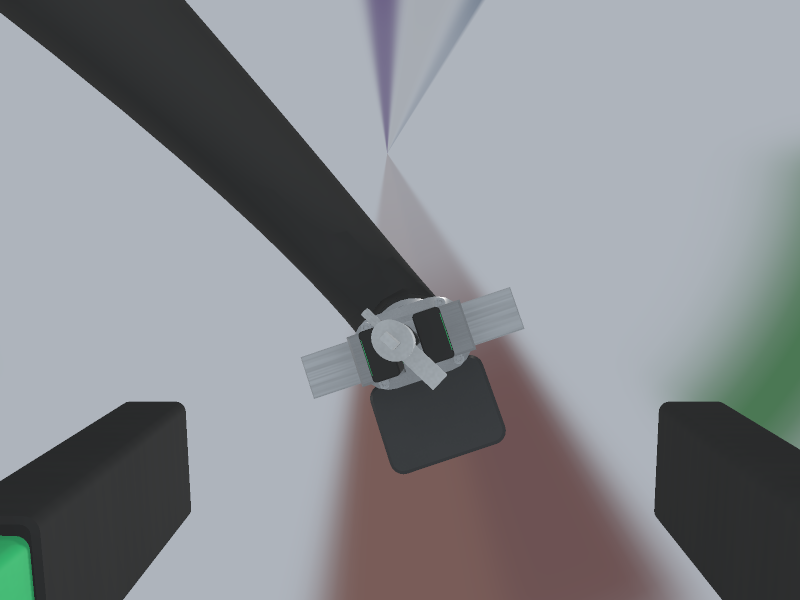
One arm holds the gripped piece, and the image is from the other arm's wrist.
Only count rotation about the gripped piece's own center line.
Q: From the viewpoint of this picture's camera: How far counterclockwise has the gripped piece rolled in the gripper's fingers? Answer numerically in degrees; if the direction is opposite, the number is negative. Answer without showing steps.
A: 28

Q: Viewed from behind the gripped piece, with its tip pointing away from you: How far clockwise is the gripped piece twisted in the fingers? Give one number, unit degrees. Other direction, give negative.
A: 28

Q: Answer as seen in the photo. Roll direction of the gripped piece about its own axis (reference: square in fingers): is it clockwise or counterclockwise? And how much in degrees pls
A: counterclockwise, 28°

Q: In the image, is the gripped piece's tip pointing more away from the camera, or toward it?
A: toward

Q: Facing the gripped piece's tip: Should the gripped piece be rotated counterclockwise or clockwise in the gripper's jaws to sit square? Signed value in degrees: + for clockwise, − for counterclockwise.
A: 28
